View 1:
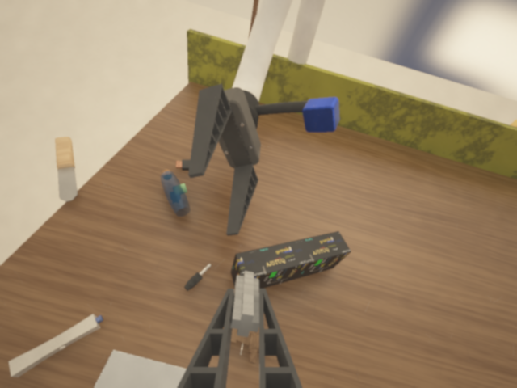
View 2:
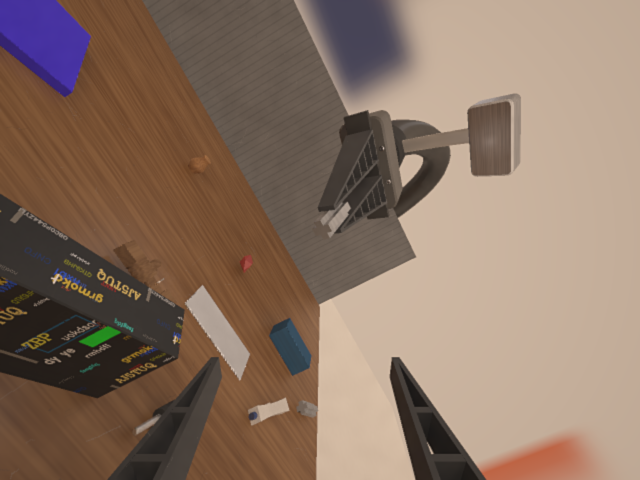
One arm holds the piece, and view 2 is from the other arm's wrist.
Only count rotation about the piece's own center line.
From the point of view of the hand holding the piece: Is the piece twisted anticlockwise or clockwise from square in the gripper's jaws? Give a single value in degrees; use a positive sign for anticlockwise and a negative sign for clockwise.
-12.6
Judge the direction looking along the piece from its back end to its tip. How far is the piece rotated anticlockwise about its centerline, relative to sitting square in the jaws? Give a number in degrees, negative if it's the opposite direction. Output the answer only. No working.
-12.6
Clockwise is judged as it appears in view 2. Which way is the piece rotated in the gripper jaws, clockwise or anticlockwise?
anticlockwise
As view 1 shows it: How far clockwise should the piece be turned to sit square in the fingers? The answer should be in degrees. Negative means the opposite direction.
-12.6
